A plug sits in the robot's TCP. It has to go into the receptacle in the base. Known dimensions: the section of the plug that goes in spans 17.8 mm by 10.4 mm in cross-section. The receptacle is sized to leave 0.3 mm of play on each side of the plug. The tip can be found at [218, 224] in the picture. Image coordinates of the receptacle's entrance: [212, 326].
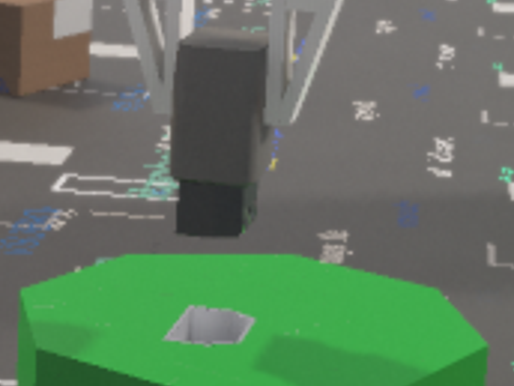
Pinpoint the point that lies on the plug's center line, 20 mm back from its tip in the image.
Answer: [224, 107]
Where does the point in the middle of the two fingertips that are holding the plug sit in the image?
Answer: [225, 115]
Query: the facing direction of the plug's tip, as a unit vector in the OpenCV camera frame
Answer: [-0.06, 0.98, 0.20]
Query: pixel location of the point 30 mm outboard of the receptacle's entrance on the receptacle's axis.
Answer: [221, 153]
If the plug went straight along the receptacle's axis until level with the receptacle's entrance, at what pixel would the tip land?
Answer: [212, 326]
